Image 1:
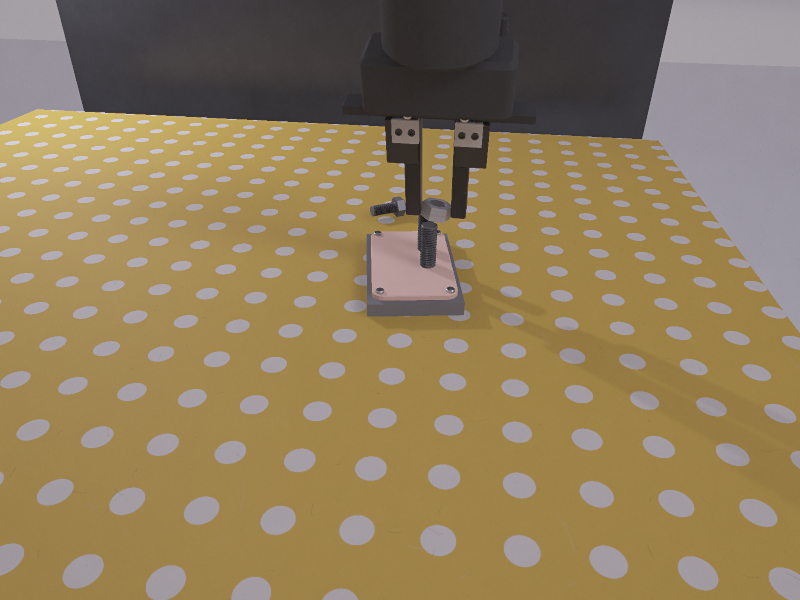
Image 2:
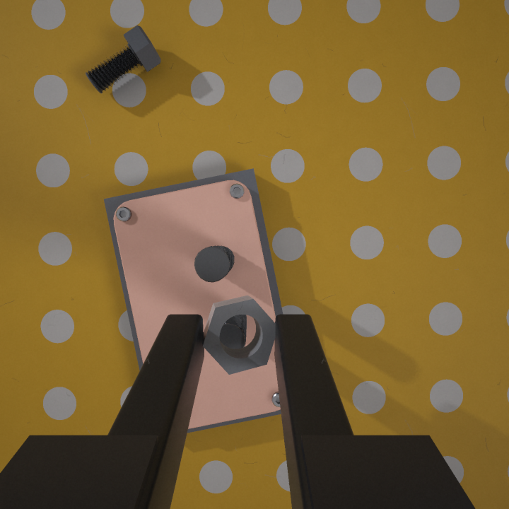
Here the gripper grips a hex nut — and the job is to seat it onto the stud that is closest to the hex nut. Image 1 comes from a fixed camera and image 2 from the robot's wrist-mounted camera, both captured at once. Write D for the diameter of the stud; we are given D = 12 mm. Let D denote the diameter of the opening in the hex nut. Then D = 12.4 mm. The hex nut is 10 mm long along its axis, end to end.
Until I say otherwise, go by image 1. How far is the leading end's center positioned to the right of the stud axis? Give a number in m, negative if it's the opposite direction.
0.0035
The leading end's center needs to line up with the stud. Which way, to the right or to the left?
left
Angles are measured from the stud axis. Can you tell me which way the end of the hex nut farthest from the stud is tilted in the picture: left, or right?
Right
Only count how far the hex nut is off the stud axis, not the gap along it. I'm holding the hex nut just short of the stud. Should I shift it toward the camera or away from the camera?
I should shift it toward the camera.
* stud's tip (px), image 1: (429, 224)
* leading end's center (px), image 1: (434, 216)
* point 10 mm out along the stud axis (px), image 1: (430, 211)
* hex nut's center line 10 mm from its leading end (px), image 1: (437, 203)
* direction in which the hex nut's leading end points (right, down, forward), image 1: [-0.19, 0.85, 0.50]
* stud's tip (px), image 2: (227, 341)
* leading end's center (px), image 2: (236, 329)
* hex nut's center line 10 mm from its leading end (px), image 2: (241, 336)
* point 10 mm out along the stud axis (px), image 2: (225, 351)
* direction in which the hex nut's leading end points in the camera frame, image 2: [-0.17, 0.04, 0.98]
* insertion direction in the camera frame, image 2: [0.00, -0.02, 1.00]
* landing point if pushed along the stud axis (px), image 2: (237, 325)
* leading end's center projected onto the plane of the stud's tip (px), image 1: (434, 222)
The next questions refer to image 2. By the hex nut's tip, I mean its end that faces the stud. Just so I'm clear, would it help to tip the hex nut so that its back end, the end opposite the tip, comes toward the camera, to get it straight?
No
